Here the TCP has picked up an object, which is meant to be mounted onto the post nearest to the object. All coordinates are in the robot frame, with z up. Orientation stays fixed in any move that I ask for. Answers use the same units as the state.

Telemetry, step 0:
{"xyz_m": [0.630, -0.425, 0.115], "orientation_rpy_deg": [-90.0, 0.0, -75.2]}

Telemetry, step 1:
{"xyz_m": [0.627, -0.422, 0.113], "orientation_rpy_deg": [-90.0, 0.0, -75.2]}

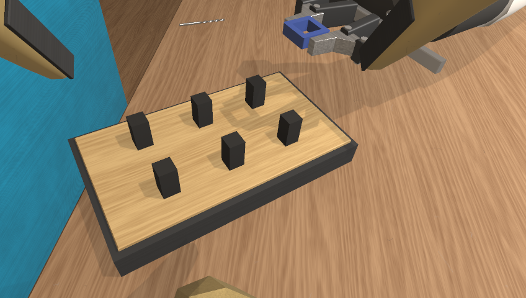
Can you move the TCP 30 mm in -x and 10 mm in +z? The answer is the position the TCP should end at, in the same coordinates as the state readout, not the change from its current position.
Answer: [0.597, -0.422, 0.123]
